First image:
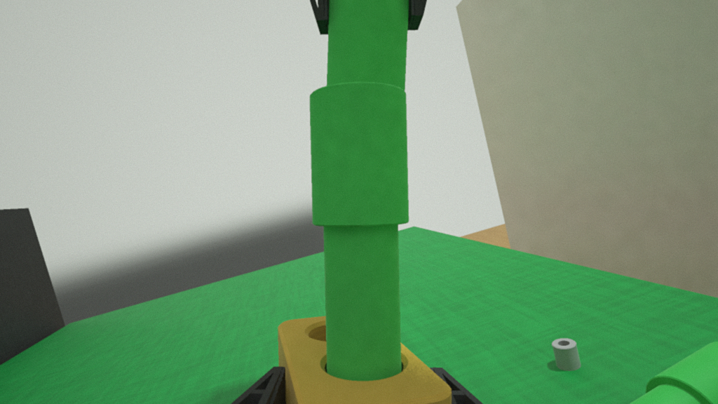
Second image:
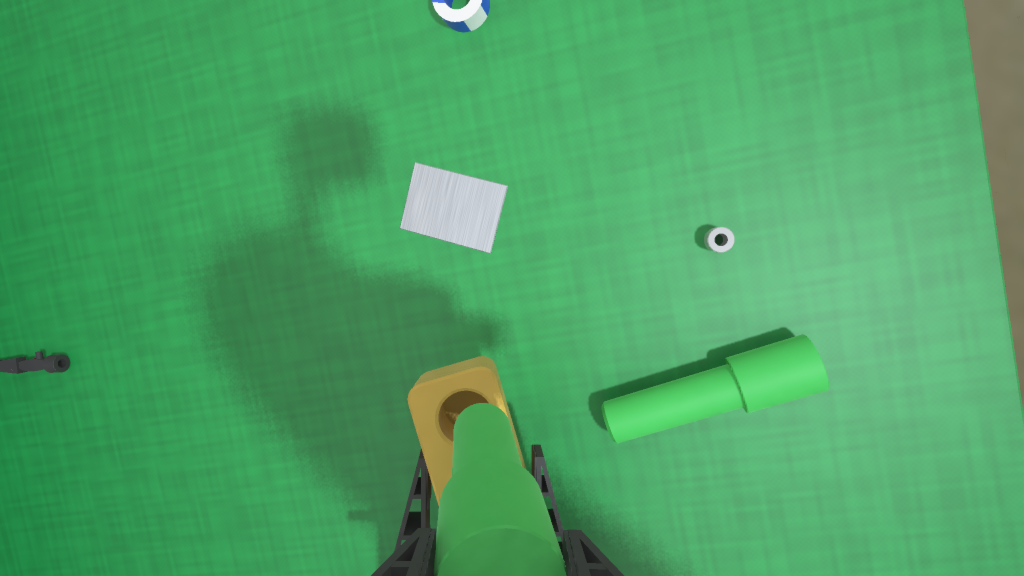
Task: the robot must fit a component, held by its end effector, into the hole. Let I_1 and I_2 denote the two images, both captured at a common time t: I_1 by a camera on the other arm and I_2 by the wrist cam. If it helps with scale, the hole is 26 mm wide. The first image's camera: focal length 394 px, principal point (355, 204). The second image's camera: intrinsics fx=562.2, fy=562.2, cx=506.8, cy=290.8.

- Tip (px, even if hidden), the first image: (358, 275)
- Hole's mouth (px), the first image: (339, 329)
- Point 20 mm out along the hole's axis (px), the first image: (338, 280)
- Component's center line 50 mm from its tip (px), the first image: (363, 154)
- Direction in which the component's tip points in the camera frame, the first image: [-0.04, 1.00, 0.06]
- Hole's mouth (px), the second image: (465, 418)
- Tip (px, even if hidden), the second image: (482, 429)
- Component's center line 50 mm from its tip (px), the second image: (487, 476)
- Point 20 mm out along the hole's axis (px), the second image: (463, 430)
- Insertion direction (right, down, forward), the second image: [-0.02, -0.03, 1.00]
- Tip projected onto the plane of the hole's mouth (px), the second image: (483, 416)
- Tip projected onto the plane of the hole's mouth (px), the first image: (359, 328)
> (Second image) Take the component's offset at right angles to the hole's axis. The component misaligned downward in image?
No
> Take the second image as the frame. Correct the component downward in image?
Yes
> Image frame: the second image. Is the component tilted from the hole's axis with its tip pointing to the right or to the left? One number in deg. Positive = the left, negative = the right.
3
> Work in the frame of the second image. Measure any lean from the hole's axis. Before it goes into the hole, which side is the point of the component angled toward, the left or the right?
It's angled toward the left.
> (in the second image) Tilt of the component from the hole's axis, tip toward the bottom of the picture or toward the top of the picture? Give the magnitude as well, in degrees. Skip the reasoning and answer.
Up, 3 deg
